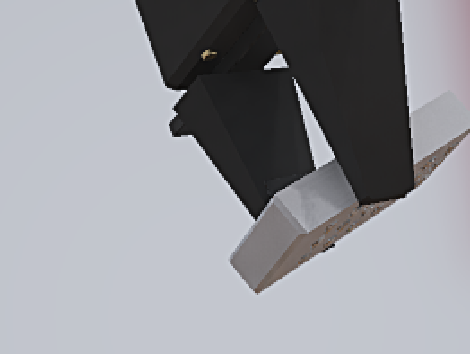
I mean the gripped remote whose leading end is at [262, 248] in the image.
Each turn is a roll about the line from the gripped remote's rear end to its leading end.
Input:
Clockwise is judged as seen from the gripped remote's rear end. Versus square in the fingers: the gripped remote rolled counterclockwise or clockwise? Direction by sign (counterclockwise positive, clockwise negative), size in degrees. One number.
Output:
-9
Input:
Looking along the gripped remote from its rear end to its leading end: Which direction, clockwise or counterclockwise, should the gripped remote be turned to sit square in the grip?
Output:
Counterclockwise
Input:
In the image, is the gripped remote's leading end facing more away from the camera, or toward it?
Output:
Toward
